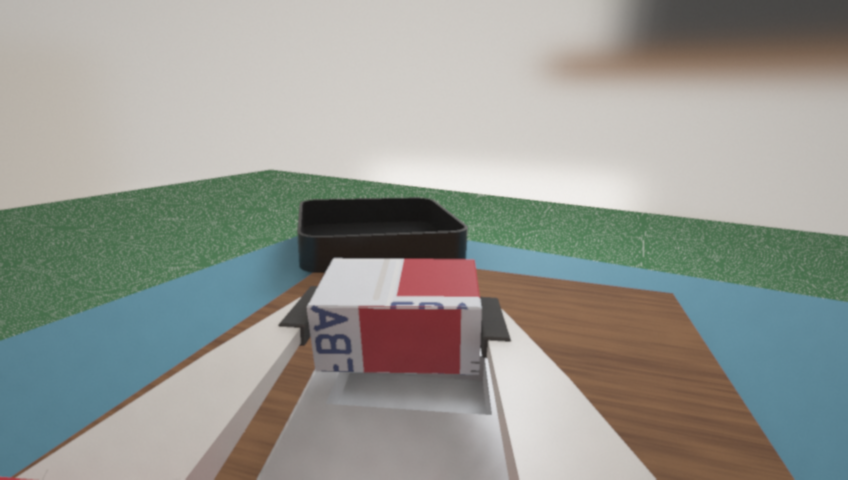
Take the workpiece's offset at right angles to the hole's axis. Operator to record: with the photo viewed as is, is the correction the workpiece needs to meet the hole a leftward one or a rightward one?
Rightward

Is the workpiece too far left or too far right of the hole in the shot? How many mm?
Left, 4.4 mm

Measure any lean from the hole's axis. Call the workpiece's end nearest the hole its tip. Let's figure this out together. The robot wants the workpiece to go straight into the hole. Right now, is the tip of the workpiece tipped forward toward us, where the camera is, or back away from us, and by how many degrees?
Back away from us, 6.1 degrees.

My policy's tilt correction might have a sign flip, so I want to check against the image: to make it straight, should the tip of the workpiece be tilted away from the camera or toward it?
The tip should be tilted toward the camera.

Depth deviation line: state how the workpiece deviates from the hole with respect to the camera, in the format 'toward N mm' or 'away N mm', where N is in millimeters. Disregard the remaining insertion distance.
away 3.3 mm

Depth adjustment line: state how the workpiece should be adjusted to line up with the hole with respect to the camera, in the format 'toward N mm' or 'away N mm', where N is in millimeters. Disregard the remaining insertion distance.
toward 3.3 mm

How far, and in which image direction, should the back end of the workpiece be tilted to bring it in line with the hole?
2.8° to the right

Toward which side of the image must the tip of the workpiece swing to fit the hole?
Left
